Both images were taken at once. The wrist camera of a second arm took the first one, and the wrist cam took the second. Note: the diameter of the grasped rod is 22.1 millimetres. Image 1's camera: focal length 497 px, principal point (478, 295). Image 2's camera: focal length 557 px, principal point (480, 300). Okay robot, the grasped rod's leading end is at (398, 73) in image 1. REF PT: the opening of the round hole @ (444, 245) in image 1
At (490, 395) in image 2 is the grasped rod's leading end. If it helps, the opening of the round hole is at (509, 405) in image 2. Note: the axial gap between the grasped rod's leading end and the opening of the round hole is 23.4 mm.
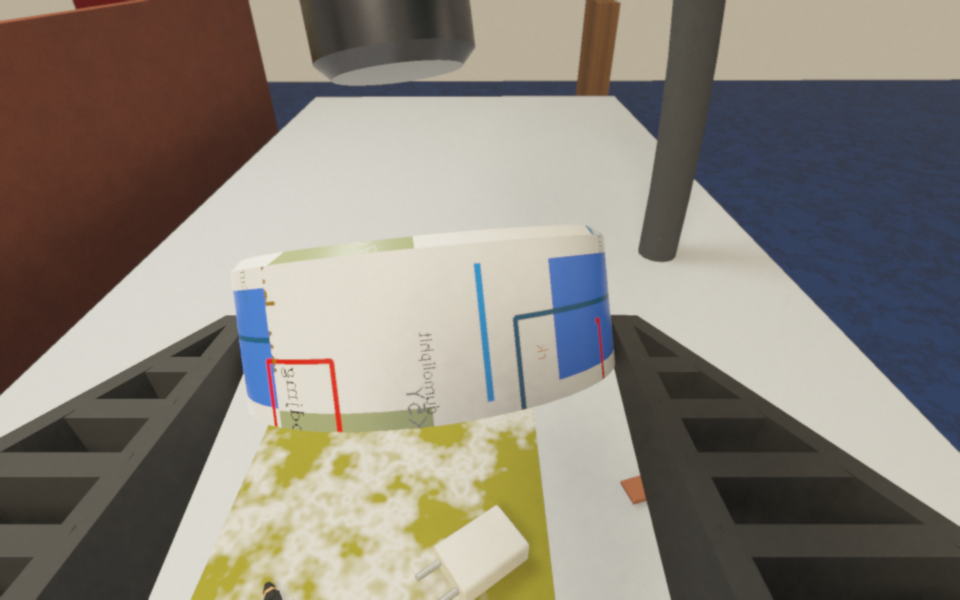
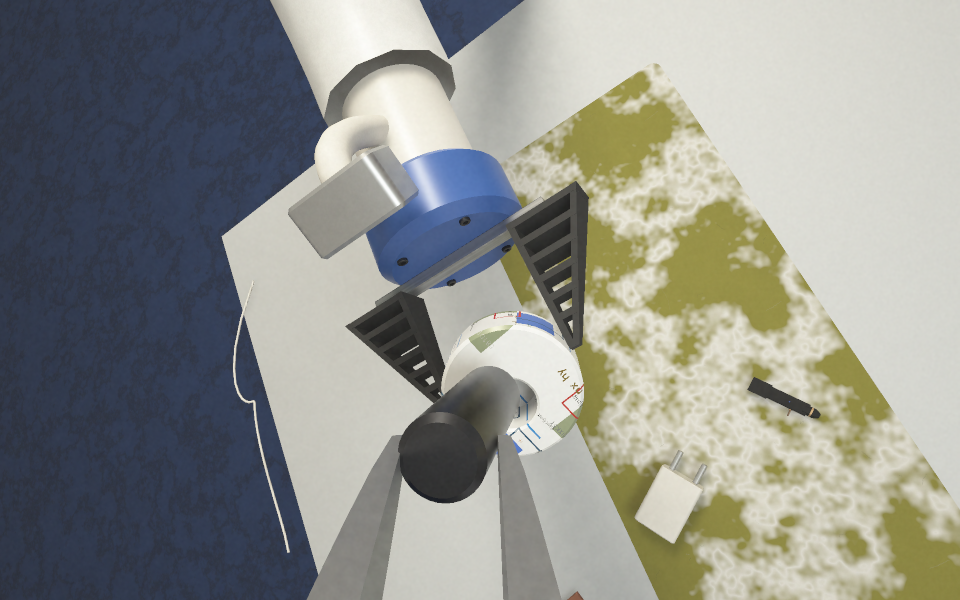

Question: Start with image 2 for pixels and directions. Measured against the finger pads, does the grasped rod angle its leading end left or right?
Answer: right

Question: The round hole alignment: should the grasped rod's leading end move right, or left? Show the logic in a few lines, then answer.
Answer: Leading end at (490, 395), round hole at (509, 405)
Gap along the axis ≈ 23.4 mm
Pushed straight in, it lands at (493, 370)
Its miss has a component of 19.4 px left
Scale that way ≈ 2.48 px/mm
Offset = 19.4 / 2.48 = 7.8 mm
=> right

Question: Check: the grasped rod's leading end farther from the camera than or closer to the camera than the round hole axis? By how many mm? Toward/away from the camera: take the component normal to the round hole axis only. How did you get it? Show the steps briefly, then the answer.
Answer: Image 2: leading end at (490, 395), round hole at (509, 405)
Image 1: leading end at (398, 73), round hole at (444, 245)
Let g be the gap along the axis, d the offset away from image 2's camera, and s the offset to the right in image 2
s ≈ -7.8 mm
In image 2 it looks -2.9 mm out along the axis: 0.44 g + 0.9 d + 0.03 s = -2.9
In image 1 it looks 24.1 mm out along the axis: 1.0 g - 0.03 d - 0.03 s = 24.1
Solving: g = 23.4 mm, d = -14.4 mm
=> closer, 14.4 mm

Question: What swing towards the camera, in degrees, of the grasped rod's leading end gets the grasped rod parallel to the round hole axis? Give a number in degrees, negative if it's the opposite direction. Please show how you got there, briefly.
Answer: Leading end at (490, 395)
50 mm back along its center line: (459, 434)
If it were straight, that would be at (478, 473)
The difference has a component of 33.1 px closer to the camera
At about 3.25 px/mm, that's 33.1 / 3.25 = 10.2 mm
Its rear end leans asin(10.2 / 50) = 12° that way, so its leading end points farther from the camera
=> 12

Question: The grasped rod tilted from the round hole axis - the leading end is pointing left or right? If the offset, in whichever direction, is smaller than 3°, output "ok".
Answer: right

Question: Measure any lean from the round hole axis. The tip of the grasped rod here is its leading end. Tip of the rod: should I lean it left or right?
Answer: Left.

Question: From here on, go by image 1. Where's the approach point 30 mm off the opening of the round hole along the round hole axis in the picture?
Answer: (425, 69)

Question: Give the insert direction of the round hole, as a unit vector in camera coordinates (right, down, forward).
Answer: [0.10, 0.99, 0.06]

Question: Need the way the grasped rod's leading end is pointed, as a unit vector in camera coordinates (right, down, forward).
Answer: [0.13, 0.95, 0.29]

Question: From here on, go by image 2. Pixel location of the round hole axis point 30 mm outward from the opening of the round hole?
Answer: (507, 442)

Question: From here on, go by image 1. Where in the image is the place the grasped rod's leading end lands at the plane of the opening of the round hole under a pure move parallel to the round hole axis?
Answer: (417, 243)

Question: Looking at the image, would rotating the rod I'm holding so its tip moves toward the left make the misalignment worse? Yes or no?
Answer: No

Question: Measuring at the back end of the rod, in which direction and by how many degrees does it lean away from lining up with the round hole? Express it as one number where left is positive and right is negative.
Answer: +3°
